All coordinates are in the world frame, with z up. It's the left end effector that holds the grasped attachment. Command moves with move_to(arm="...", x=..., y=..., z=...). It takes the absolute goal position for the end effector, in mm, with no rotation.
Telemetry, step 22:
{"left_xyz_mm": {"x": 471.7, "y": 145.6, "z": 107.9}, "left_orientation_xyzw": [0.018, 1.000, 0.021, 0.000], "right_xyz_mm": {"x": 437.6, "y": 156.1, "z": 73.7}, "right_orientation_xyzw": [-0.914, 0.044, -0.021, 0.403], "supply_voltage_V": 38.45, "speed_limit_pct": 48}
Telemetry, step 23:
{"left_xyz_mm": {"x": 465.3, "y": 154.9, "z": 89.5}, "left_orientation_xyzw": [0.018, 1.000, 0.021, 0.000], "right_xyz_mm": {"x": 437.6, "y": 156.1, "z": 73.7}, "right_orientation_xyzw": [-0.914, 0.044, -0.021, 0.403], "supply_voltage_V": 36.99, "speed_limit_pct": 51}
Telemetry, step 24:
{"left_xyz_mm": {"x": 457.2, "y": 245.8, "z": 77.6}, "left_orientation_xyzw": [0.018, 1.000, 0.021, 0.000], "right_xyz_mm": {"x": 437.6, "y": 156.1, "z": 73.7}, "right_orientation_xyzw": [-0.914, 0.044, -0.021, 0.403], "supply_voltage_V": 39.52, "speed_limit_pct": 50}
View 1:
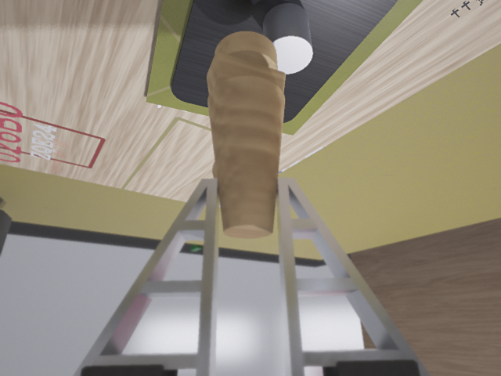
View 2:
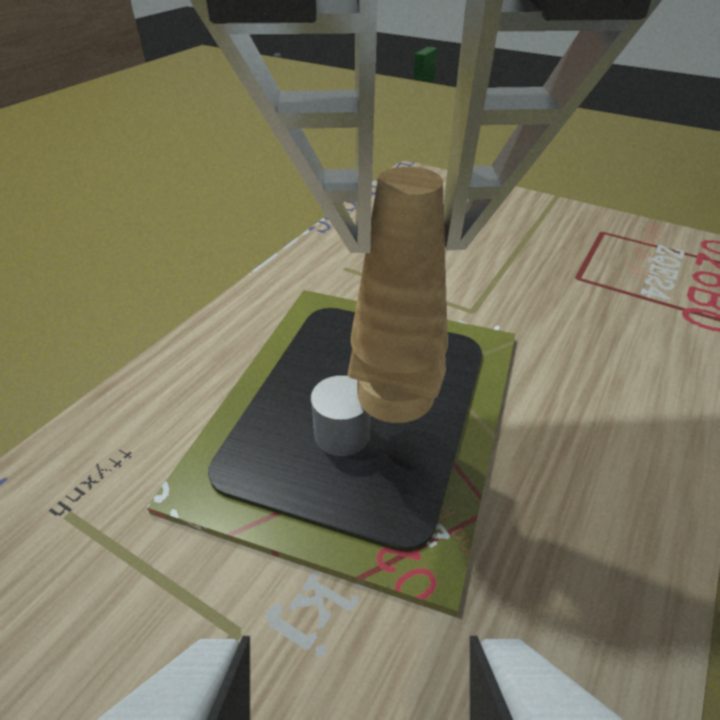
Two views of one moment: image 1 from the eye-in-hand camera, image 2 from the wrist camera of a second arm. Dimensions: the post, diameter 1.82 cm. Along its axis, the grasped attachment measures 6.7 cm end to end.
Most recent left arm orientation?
[0.018, 1.000, 0.021, 0.000]
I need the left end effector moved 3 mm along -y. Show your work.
Now at {"x": 457.2, "y": 245.8, "z": 77.6}
Move by {"x": 0.0, "y": -3.0, "z": 0.0}
x: 457.2 + 0.0 = 457.2
y: 245.8 - 3.0 = 242.8
z: 77.6 + 0.0 = 77.6
Final answer: move_to(arm="left", x=457.2, y=242.8, z=77.6)
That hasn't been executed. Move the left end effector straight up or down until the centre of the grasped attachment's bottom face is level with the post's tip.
move_to(arm="left", x=457.2, y=245.8, z=75.2)
